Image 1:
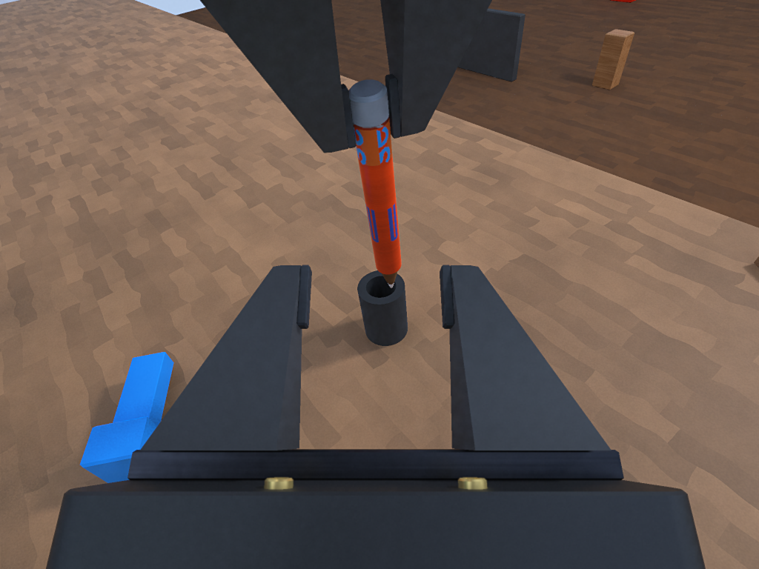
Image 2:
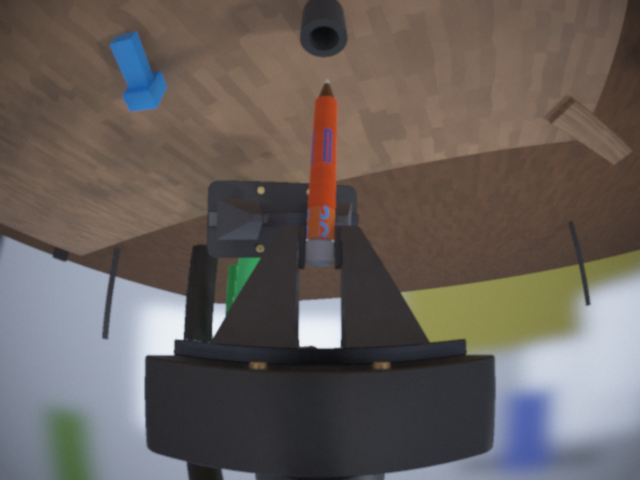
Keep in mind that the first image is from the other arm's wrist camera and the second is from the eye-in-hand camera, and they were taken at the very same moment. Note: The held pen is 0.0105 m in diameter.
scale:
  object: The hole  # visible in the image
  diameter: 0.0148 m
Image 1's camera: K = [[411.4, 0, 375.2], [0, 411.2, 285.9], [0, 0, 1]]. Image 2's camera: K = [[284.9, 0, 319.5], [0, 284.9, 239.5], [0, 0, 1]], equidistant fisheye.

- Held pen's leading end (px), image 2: (327, 79)
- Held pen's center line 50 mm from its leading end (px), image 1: (380, 200)
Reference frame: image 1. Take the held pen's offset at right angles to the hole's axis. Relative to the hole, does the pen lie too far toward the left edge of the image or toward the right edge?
It lies too far toward the right edge.
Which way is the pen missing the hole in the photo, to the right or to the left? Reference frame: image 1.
It's missing it to the right.
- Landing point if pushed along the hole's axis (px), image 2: (326, 63)
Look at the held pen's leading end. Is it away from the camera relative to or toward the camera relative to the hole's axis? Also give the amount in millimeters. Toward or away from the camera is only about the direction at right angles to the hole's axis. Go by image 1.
Toward, 15 mm
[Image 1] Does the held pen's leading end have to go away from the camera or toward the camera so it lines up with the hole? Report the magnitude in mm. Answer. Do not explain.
Away, 15 mm
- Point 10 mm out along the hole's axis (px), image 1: (379, 271)
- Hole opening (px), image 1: (381, 286)
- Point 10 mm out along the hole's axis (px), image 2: (323, 48)
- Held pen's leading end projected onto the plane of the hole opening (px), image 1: (393, 308)
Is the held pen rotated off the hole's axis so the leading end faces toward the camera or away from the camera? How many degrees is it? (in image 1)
Away, 8°
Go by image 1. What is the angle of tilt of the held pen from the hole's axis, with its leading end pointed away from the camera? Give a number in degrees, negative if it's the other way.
+8
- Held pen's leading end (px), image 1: (391, 286)
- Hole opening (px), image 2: (323, 38)
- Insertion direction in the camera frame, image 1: [0.10, 0.69, 0.71]
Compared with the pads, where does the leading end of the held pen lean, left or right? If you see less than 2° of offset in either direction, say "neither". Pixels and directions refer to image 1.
Right
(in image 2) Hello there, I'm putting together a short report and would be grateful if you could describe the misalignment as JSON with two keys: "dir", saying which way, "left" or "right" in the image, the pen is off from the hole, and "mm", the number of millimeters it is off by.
{"dir": "right", "mm": 1}
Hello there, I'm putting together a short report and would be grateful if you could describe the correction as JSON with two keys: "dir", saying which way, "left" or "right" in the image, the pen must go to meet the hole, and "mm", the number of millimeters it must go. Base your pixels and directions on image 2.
{"dir": "left", "mm": 1}
